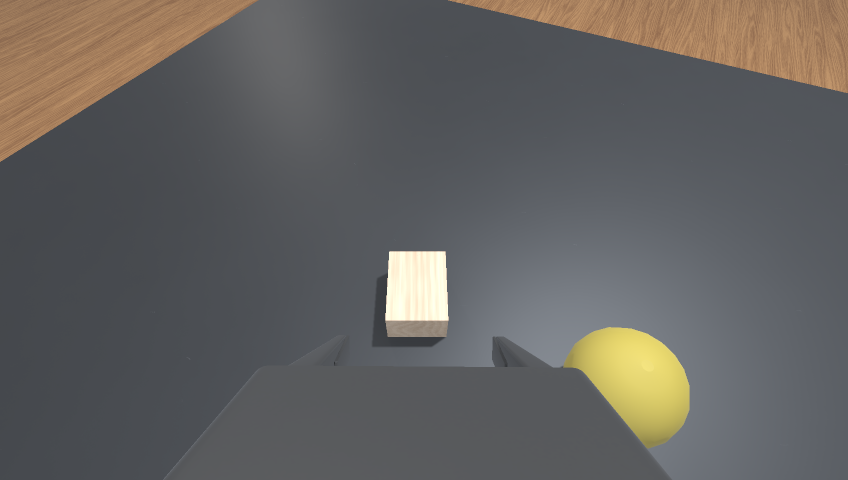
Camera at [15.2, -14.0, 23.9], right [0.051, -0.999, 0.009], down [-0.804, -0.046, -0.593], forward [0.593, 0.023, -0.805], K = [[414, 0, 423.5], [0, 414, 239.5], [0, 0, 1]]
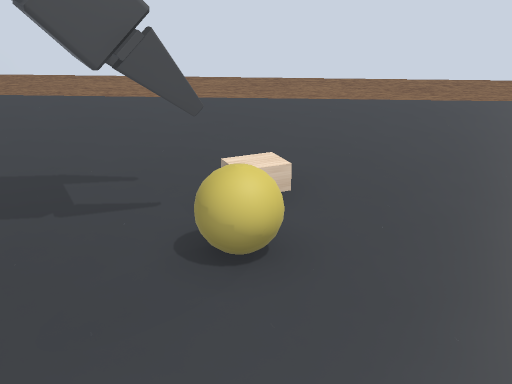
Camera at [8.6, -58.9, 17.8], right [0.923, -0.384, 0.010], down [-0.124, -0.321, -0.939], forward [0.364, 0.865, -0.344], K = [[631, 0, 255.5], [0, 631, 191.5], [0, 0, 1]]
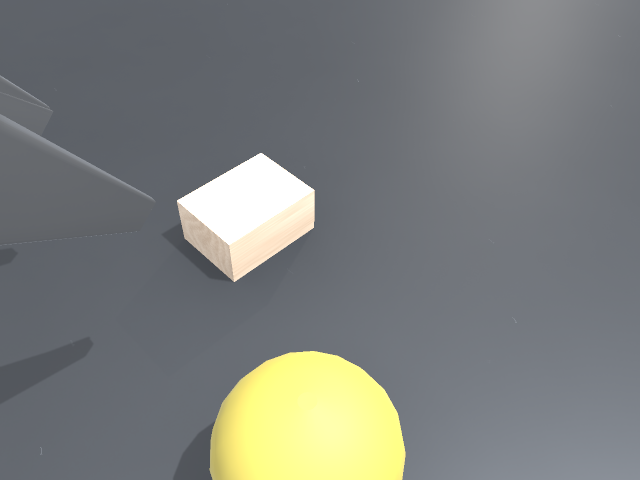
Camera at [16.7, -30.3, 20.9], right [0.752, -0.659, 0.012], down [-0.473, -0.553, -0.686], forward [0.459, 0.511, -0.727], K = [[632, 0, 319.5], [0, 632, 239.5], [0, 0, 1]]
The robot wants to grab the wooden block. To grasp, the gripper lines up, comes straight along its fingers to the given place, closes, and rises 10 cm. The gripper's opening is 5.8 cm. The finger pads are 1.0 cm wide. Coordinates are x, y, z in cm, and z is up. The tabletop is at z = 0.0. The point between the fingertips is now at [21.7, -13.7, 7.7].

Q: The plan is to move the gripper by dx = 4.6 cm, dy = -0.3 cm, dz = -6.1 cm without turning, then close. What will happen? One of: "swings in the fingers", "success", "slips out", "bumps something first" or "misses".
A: success

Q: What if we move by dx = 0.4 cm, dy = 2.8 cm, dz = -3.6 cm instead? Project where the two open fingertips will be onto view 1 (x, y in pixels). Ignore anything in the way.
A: [302, 364] and [422, 365]

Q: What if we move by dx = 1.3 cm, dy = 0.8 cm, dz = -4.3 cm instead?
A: [348, 353] and [462, 354]

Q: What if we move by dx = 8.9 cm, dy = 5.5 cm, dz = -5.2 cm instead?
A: [297, 240] and [388, 241]

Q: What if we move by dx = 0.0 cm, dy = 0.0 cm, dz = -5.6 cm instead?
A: [364, 388] and [476, 389]

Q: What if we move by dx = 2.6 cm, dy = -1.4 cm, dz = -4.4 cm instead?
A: [394, 332] and [504, 333]

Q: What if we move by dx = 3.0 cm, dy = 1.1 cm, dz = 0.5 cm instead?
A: [335, 275] and [466, 277]

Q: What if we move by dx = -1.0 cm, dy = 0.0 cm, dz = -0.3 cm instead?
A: [346, 372] and [492, 373]

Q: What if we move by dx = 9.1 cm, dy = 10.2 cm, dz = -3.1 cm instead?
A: [212, 213] and [308, 214]
